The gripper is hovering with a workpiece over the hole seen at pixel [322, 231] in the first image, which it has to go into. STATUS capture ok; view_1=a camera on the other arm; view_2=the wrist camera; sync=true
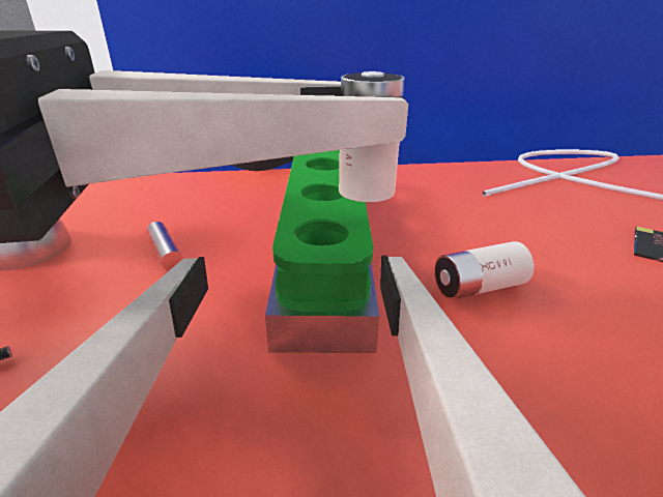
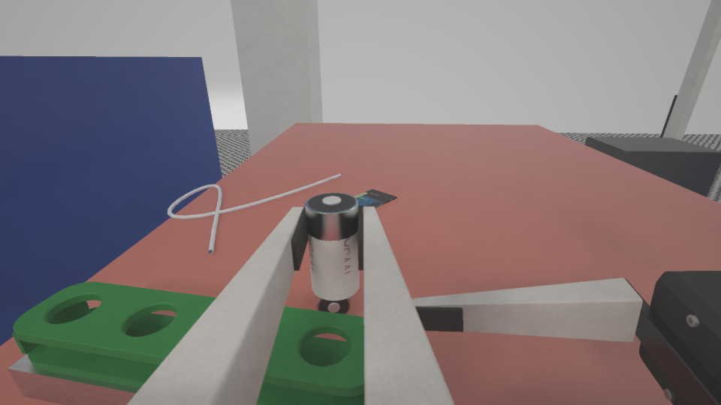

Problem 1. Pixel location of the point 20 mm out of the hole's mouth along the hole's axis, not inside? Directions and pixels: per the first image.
(322, 193)

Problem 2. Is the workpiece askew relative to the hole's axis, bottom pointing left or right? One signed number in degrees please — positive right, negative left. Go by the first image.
0.2

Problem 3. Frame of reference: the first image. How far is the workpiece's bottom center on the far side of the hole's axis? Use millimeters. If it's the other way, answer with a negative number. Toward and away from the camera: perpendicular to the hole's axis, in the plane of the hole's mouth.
0

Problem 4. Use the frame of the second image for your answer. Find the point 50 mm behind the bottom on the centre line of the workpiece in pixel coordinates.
(331, 201)

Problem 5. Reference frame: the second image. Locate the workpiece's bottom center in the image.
(335, 285)

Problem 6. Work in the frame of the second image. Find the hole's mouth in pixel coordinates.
(324, 344)

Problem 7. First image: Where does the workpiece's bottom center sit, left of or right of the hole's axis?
right

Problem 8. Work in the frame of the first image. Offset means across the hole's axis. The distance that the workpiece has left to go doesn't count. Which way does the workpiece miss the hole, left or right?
right

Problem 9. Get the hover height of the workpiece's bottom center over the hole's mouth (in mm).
22 mm

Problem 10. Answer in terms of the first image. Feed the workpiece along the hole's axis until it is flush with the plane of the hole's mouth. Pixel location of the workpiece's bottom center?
(364, 232)

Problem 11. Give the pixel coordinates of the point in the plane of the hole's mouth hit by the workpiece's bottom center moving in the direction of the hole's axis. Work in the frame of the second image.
(337, 316)

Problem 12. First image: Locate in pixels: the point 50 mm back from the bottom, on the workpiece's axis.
(372, 76)

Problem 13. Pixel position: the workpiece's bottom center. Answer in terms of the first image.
(366, 191)

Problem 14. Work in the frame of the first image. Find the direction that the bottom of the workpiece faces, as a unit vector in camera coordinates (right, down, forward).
[0.00, 0.86, 0.51]

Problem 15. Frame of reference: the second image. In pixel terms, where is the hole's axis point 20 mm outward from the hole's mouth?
(323, 313)
